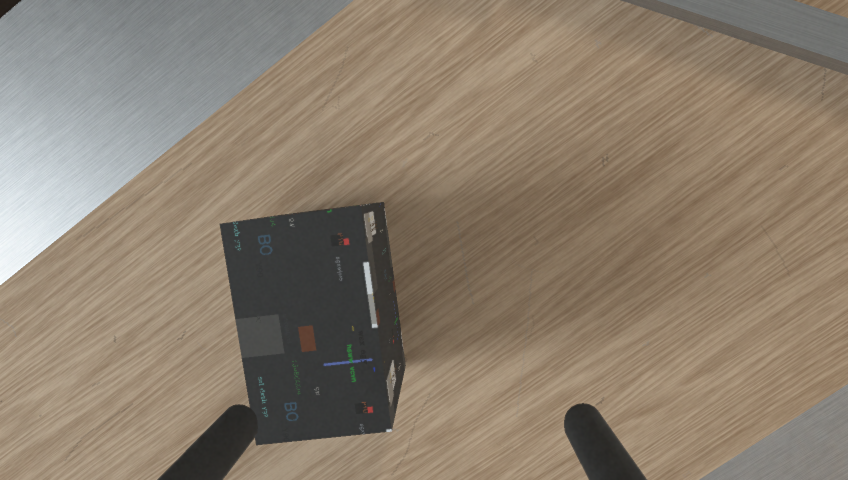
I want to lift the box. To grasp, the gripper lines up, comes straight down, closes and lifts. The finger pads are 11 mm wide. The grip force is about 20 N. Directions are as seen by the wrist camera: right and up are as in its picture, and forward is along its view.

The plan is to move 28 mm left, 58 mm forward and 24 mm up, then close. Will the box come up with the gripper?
Yes

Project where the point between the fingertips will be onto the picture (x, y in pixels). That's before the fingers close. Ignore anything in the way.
(342, 305)
